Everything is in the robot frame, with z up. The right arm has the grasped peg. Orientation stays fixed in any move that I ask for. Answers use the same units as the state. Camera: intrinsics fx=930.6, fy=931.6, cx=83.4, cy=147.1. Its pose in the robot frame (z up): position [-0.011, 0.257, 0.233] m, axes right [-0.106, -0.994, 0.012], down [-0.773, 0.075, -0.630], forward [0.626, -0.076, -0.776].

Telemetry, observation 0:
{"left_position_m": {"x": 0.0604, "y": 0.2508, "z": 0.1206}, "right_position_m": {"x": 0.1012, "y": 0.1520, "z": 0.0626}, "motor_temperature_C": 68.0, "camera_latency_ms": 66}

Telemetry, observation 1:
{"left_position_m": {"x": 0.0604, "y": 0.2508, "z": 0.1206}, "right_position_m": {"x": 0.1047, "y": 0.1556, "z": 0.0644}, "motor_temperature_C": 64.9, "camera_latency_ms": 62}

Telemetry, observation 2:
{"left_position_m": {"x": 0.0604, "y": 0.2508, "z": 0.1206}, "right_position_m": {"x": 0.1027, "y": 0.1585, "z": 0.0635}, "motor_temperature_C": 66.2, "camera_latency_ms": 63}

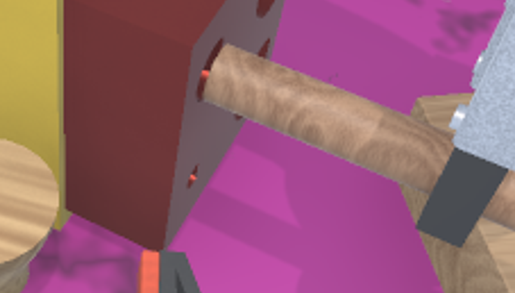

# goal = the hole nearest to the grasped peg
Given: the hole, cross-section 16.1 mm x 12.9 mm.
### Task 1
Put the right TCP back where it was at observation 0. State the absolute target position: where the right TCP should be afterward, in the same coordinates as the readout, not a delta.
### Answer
{"x": 0.1012, "y": 0.1520, "z": 0.0626}
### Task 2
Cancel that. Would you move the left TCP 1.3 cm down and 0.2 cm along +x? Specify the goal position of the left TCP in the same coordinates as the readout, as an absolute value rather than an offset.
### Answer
{"x": 0.0624, "y": 0.2508, "z": 0.1076}
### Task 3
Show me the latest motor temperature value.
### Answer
66.2 C
